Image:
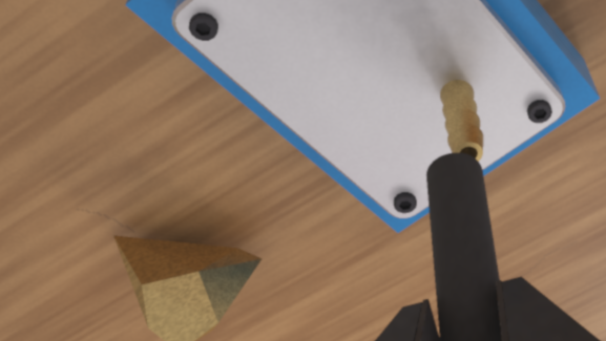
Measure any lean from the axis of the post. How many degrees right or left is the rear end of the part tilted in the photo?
2° left.
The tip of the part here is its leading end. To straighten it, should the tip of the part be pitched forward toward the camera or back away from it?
The tip should be pitched back away from the camera.
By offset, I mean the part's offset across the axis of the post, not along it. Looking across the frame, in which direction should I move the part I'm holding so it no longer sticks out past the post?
To the right.
